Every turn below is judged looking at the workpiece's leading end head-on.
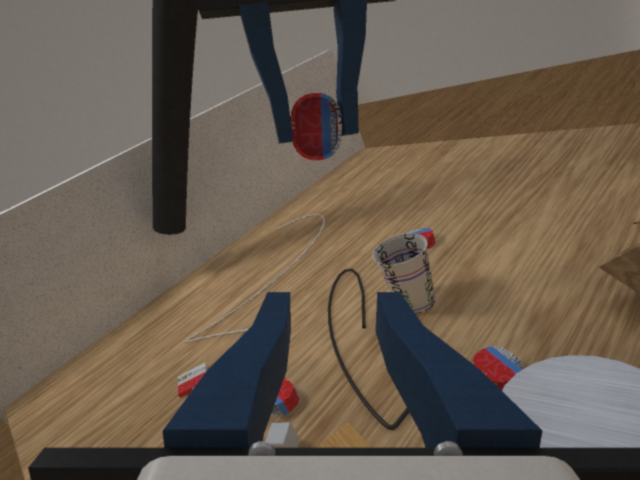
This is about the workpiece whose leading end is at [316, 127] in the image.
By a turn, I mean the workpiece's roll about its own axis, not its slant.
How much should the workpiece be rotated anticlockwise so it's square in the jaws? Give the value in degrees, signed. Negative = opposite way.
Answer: 4.4
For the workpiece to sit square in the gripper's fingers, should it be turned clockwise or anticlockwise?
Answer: Anticlockwise
